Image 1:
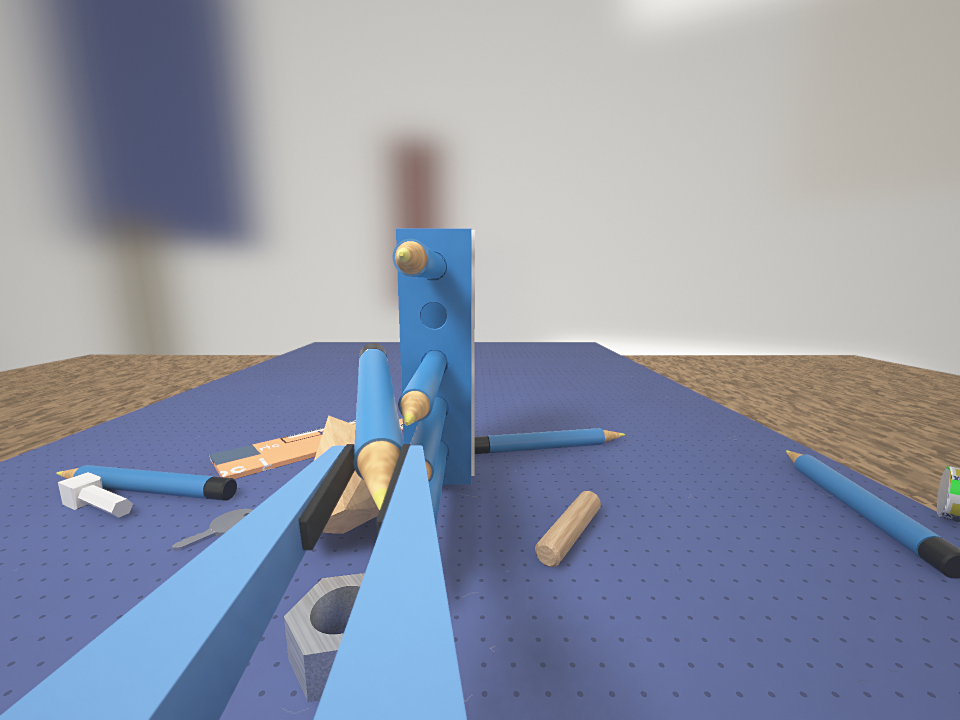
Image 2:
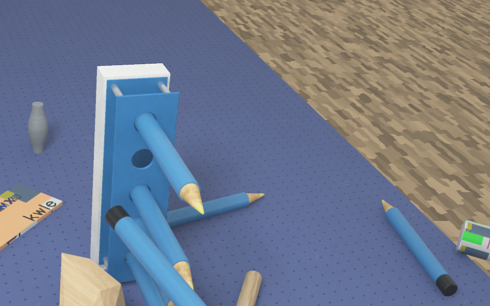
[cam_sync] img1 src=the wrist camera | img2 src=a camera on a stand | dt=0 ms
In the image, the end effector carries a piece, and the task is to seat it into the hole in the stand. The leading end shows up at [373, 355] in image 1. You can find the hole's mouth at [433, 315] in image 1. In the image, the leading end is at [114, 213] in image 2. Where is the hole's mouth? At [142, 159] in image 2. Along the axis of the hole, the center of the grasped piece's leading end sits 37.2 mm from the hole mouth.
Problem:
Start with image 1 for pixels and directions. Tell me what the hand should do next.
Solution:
Tilt the piece's tail end 13.9° left and 5.1° toward the top of the picture, pivoting on its leading end. Move the piece 31.3 mm right and 19.3 mm toward the top of the picture. Then slide it straight in.
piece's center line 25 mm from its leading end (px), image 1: [374, 368]
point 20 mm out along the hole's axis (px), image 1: [430, 318]
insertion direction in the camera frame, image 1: [0.00, -0.20, 0.98]
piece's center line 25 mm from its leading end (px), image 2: [131, 234]
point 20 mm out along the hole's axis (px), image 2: [150, 173]
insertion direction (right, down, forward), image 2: [-0.40, -0.50, 0.77]
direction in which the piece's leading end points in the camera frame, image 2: [-0.59, -0.54, 0.60]
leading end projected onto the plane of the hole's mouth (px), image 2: [100, 185]
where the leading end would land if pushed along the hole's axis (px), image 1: [386, 345]
